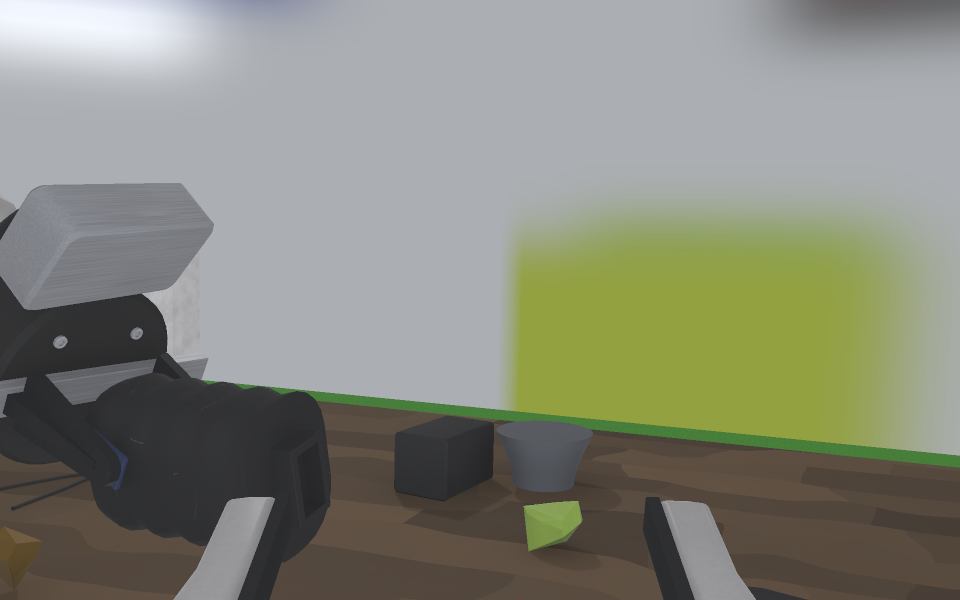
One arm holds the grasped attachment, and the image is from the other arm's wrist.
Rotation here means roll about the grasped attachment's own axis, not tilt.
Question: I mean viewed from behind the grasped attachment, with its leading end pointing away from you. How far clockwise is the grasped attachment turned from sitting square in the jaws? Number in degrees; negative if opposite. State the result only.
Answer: 13
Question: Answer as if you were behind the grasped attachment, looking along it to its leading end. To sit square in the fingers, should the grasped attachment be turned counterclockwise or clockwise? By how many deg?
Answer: Counterclockwise, 13°
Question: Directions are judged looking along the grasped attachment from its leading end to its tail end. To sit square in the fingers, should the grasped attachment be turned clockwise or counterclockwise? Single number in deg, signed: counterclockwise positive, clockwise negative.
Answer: -13
